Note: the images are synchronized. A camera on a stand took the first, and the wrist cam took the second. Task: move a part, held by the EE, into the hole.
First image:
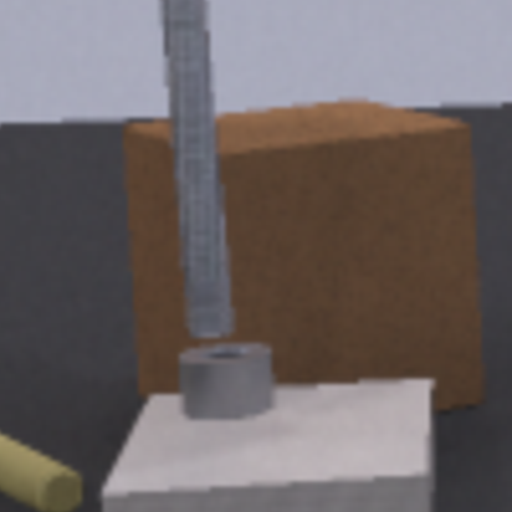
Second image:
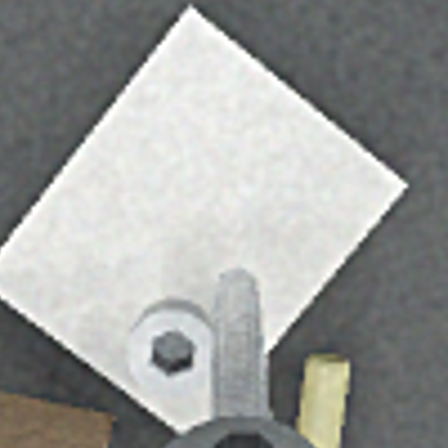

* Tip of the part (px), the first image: [211, 335]
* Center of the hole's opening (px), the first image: [225, 353]
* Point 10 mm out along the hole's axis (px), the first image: [221, 299]
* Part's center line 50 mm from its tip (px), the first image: [187, 51]
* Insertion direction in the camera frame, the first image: [0.04, 0.99, 0.10]
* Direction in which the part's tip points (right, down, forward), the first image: [0.08, 1.00, 0.04]
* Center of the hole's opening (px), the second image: [172, 354]
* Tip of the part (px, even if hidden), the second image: [237, 286]
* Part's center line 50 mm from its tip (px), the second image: [238, 387]
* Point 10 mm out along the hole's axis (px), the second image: [170, 369]
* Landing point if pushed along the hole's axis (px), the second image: [236, 277]
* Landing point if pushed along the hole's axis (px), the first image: [214, 377]
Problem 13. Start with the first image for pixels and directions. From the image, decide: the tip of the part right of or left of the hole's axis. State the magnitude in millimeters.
Left, 2 mm
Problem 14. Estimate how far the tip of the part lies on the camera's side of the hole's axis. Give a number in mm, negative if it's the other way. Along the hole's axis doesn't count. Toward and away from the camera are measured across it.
+19
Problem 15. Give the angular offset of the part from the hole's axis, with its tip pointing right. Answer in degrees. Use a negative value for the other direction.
+1
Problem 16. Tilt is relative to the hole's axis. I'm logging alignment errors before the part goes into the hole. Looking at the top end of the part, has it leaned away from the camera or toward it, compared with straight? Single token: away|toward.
away
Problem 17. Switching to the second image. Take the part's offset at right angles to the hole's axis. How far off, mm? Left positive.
-12 mm
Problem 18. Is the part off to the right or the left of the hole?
It's off to the right.
